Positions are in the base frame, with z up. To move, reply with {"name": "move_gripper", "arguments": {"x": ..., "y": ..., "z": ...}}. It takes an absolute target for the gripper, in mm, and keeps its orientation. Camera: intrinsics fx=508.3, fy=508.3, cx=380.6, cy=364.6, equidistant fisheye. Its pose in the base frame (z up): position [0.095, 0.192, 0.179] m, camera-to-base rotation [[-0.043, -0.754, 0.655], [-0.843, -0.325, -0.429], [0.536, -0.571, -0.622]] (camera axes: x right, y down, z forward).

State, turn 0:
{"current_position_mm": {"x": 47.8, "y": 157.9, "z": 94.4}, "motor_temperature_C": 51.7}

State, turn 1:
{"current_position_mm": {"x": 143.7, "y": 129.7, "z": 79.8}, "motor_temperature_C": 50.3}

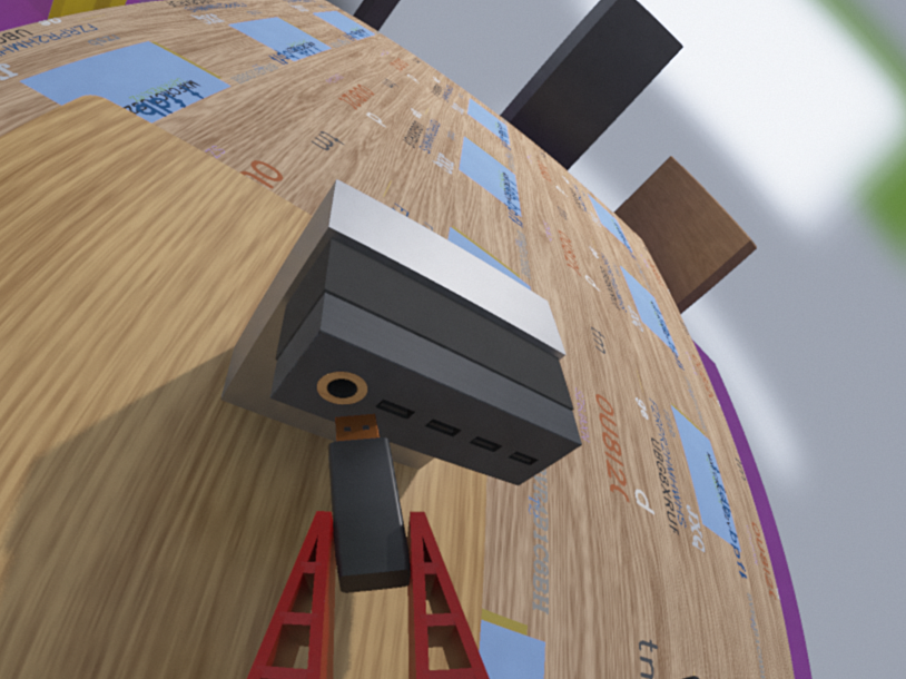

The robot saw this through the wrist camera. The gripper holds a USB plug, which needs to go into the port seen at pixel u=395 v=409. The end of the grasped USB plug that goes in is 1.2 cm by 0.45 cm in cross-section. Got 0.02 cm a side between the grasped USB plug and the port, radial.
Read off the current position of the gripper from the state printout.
{"x": 143.7, "y": 129.7, "z": 79.8}
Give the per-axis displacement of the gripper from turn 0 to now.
{"x": 95.9, "y": -28.2, "z": -14.6}
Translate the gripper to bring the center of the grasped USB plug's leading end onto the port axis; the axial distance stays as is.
{"name": "move_gripper", "arguments": {"x": 143.0, "y": 116.3, "z": 81.3}}
